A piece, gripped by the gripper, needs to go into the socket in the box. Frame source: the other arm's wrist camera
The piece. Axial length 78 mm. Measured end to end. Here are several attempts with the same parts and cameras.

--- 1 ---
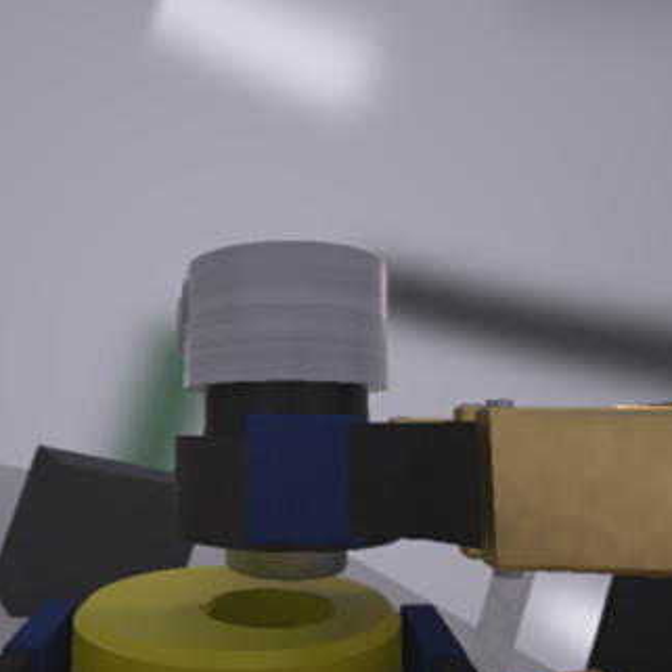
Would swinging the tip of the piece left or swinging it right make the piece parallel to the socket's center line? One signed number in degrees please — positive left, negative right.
0
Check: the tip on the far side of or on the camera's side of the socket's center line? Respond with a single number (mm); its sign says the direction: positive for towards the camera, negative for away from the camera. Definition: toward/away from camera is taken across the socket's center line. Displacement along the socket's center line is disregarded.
-8.1
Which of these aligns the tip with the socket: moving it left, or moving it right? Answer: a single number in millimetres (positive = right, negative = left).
-4.3
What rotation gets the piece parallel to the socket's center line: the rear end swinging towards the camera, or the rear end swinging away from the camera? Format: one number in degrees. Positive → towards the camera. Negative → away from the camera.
0

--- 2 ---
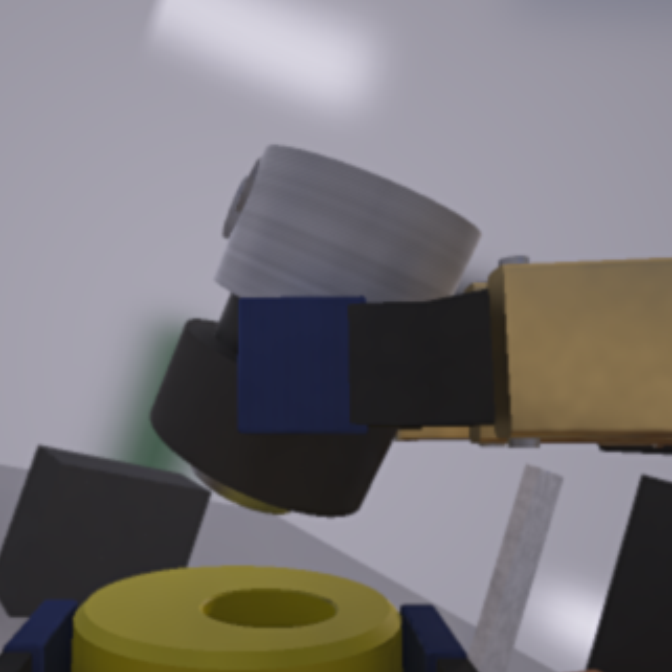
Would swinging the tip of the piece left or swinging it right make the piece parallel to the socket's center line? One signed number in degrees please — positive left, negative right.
-22
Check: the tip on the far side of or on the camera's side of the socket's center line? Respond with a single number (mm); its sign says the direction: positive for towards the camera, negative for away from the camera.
-6.2
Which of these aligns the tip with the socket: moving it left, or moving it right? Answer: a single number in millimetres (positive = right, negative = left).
6.3
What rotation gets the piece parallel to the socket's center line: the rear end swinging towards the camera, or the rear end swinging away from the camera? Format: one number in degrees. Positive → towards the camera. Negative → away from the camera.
-19

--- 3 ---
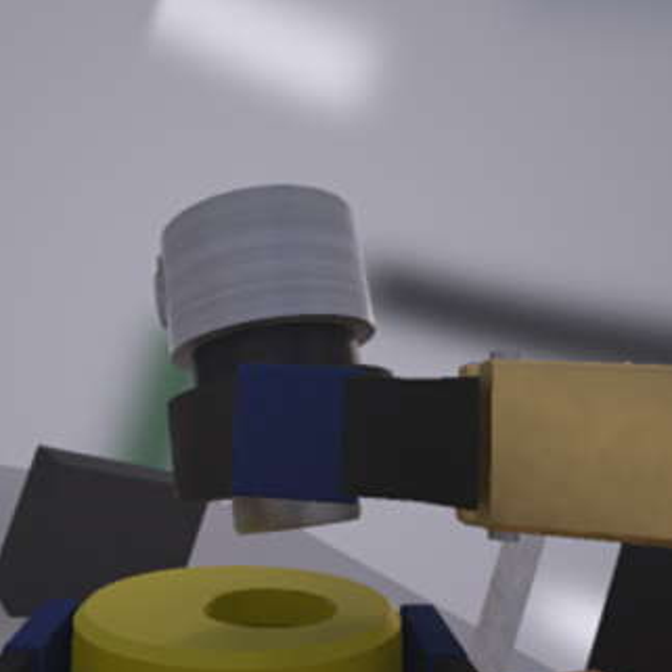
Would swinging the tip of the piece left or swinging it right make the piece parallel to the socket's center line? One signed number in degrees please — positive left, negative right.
8
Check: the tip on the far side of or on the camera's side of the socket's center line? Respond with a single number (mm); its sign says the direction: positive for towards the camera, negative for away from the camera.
0.3
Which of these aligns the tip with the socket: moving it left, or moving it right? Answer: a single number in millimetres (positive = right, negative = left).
-7.2
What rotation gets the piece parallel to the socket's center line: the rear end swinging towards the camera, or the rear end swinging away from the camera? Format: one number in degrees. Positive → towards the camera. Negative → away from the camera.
6

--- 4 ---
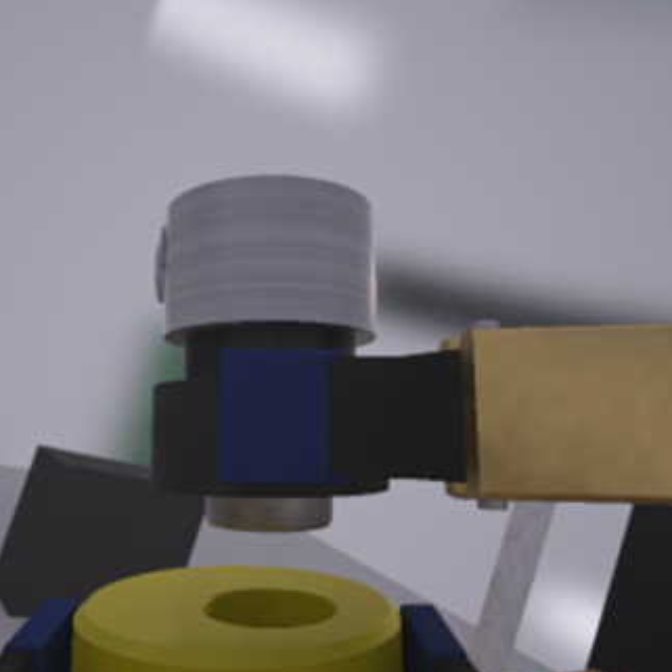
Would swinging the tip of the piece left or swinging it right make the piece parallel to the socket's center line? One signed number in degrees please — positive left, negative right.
0
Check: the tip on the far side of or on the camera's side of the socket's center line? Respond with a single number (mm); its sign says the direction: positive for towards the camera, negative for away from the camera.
0.0
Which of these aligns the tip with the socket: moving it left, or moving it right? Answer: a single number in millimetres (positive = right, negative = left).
0.0
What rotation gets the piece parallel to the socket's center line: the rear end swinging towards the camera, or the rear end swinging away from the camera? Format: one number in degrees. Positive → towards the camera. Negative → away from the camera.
0

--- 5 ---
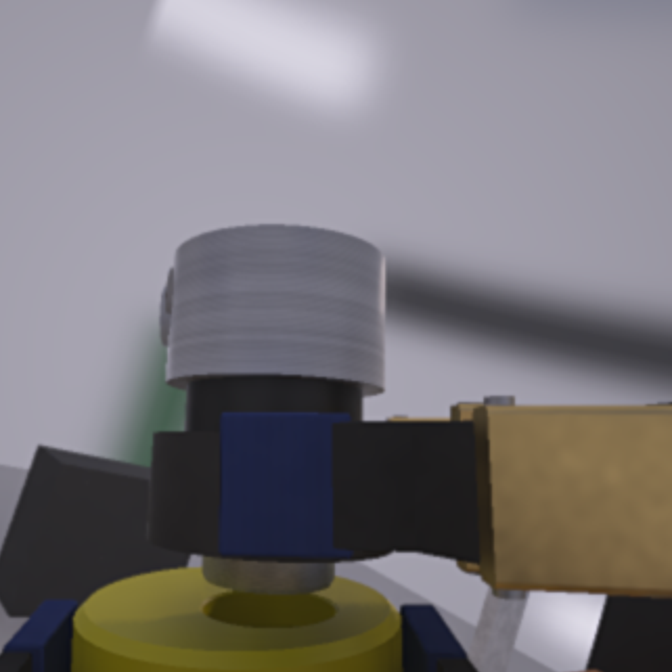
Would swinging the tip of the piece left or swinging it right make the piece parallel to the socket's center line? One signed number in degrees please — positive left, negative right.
-2
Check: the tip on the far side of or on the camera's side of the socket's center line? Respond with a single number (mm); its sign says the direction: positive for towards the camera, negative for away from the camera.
3.9
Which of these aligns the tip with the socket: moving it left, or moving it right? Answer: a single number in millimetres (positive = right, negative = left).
0.4
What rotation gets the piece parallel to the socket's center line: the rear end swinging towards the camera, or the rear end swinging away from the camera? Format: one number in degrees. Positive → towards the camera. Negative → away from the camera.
2

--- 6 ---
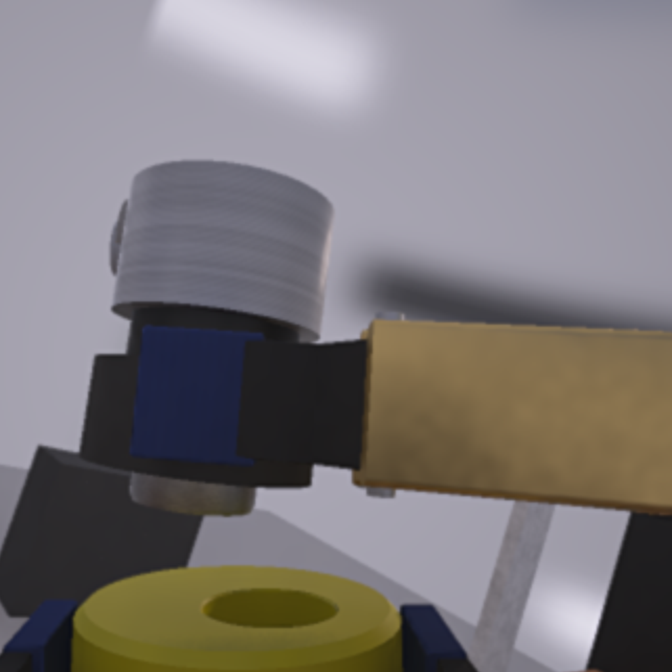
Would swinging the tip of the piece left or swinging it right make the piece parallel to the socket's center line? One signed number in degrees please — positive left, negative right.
-7
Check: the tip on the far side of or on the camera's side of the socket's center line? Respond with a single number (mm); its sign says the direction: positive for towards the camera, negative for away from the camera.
-2.6
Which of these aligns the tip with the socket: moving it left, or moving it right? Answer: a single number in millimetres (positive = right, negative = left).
19.2
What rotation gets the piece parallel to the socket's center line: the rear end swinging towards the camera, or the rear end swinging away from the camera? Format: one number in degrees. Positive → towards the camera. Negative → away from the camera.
-2
